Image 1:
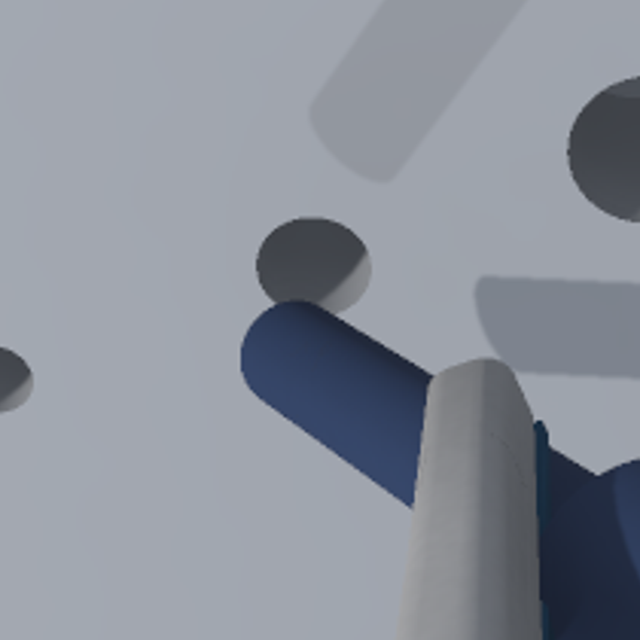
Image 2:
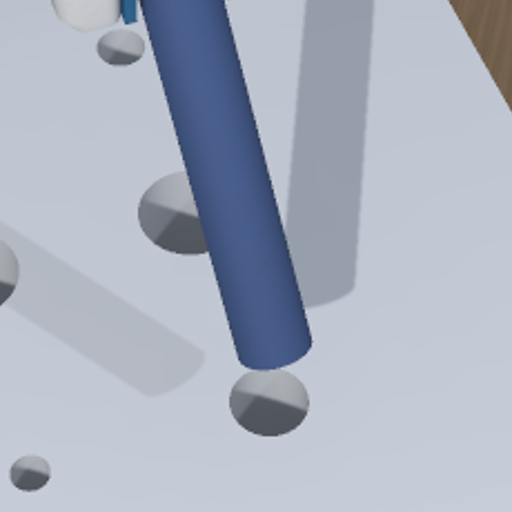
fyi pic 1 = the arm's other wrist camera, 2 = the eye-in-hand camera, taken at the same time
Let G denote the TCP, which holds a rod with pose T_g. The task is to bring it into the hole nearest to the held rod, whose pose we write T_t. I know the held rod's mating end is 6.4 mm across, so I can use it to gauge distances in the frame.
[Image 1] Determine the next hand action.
Swing the rod's tail end 22° to the left and 20° away from the viewer, pivoting on its tip. Move the rod 0.07 cm to the right. Then push it straight in.
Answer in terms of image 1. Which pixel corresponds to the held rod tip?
(292, 354)
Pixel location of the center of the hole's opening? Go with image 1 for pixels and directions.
(313, 267)
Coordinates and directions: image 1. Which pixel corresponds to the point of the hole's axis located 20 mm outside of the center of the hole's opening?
(294, 448)
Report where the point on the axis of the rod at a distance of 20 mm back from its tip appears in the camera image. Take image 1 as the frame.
(427, 444)
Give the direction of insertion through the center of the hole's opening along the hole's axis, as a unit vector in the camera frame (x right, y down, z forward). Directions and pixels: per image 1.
[-0.01, -0.55, 0.83]
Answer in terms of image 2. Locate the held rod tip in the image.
(275, 348)
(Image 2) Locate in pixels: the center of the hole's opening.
(269, 401)
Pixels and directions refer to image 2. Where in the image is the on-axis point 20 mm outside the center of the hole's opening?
(275, 270)
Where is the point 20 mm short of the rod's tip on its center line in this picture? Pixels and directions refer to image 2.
(218, 139)
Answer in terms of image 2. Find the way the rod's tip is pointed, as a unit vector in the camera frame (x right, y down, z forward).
[0.23, 0.89, 0.38]
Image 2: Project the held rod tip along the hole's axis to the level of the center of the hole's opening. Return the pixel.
(271, 409)
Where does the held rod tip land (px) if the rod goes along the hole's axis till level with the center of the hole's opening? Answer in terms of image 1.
(301, 271)
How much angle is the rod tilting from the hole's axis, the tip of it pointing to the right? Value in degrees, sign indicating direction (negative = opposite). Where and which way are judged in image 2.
16
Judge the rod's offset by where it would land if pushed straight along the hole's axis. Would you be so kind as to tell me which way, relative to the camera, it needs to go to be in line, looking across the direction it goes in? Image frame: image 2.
Away from the camera
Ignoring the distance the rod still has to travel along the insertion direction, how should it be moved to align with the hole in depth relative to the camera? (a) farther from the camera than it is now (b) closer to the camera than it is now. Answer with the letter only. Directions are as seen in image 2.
a
